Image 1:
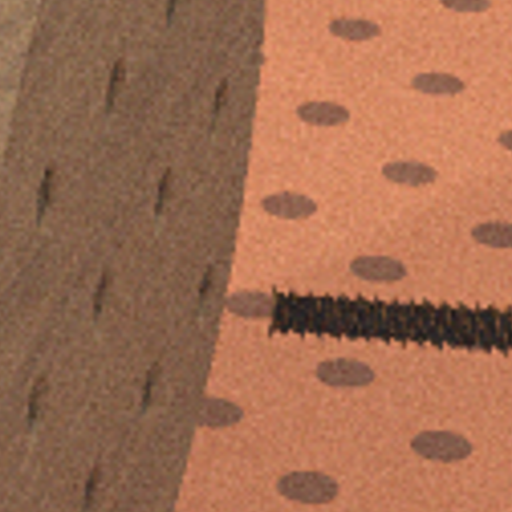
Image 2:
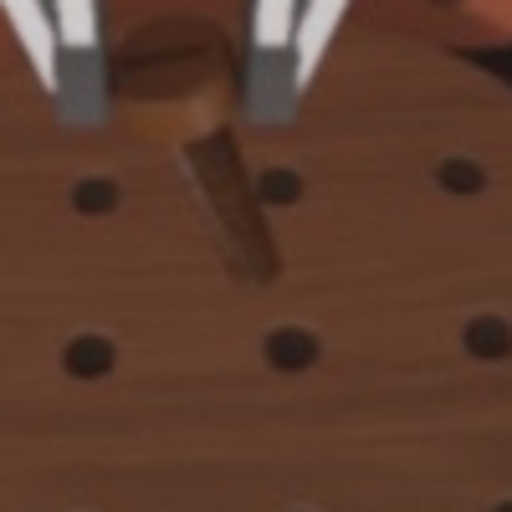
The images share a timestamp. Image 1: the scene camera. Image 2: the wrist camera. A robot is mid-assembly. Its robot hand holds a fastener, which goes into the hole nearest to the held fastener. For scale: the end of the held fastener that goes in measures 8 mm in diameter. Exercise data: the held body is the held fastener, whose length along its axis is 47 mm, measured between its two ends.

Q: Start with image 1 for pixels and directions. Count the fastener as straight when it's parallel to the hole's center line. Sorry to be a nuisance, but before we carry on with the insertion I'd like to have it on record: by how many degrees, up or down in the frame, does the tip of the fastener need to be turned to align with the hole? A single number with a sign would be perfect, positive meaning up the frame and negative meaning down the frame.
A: +6°
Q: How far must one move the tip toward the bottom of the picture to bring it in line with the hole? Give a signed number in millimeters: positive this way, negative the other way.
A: 3.0
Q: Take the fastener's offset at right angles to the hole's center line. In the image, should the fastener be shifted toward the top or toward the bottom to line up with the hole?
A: Toward the bottom
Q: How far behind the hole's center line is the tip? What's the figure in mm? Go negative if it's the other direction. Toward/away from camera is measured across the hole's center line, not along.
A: 4.6
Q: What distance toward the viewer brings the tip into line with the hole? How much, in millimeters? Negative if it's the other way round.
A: 4.6
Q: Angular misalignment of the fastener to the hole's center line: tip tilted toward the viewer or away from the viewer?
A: Toward
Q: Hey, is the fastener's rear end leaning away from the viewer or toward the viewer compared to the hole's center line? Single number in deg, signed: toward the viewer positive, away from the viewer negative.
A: -10
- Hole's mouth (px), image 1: [102, 302]
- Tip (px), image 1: [270, 311]
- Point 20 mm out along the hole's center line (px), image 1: [237, 326]
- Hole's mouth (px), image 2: [290, 344]
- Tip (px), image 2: [255, 269]
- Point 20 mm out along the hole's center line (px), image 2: [292, 278]
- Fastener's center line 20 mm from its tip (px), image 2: [223, 190]
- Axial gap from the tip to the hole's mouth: 23.5 mm
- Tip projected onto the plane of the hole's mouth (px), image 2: [257, 348]
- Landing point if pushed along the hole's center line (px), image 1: [113, 282]
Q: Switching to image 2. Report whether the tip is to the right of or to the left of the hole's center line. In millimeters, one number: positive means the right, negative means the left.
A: -5.4
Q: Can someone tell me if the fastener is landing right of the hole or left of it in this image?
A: It's landing left of it.
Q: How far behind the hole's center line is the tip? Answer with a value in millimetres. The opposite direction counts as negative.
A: -0.7
